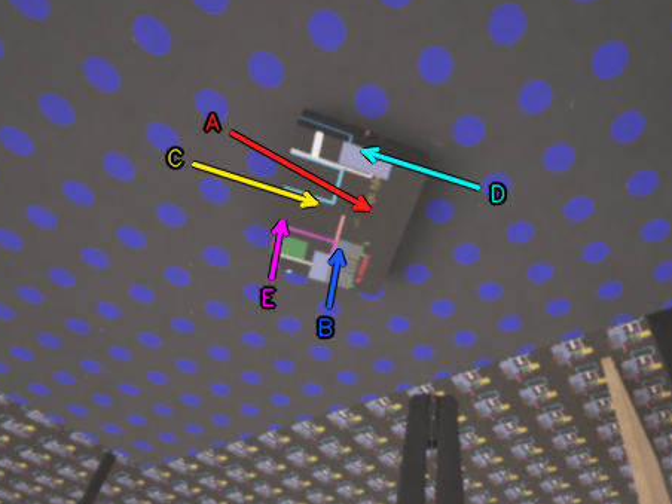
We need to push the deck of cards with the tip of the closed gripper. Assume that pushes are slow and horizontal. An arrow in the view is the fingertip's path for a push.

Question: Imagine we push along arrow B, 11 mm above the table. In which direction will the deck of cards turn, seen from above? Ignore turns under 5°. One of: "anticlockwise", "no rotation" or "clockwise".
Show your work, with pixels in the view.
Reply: The push goes from (329, 306) to (339, 251).
In the view, it goes mostly up.
The center of mass is at (345, 213).
The push's line passes through the center of mass.
Pushing up, through the center of mass, slides it with almost no turn.
Answer: no rotation
